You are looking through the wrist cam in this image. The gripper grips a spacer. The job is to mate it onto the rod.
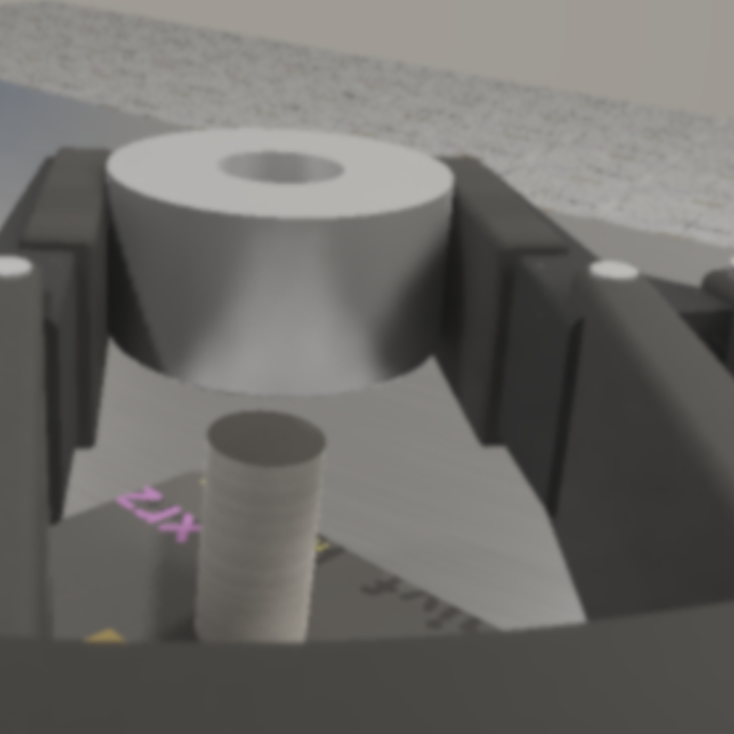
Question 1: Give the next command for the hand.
Shift the spacer 3.4 mm toward the viewer. Then push it straight on.
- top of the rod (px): (266, 437)
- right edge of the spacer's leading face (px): (438, 332)
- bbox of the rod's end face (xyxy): [206, 410, 326, 467]
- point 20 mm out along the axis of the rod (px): (278, 295)
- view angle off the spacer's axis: 68°
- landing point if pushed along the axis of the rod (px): (265, 425)
